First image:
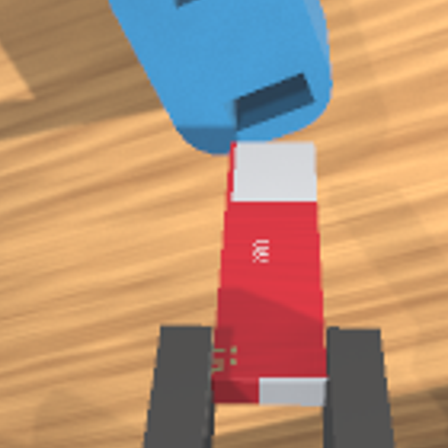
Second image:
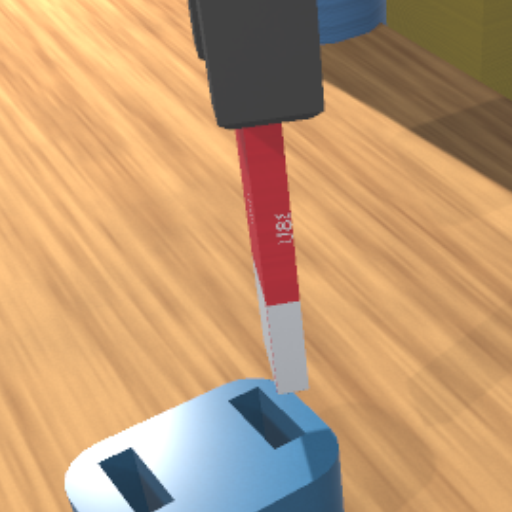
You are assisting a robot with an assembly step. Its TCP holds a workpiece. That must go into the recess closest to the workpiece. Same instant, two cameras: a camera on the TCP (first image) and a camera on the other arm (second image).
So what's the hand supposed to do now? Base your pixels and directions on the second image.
Twist the workpiece 22 degrees counterclockwise, as seen from its rear end. Shift the workpiece 5.7 mm left and 1.4 mm towards the camera. Then slide it straight in.
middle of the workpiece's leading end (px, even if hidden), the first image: (272, 154)
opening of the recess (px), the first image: (268, 103)
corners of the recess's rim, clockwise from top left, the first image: (222, 103), (303, 72), (315, 102), (235, 132)
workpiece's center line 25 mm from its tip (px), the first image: (271, 219)
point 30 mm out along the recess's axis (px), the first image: (267, 174)
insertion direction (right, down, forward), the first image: [0.05, -0.70, 0.71]
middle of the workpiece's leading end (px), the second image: (286, 366)
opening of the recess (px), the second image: (266, 416)
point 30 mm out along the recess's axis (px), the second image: (250, 307)
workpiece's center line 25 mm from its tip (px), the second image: (274, 269)
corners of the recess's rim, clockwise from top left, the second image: (227, 400), (258, 386), (306, 433), (274, 449)
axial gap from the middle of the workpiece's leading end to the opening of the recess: 12.5 mm
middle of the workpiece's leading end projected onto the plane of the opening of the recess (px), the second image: (291, 409)
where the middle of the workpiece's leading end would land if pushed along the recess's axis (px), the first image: (272, 125)
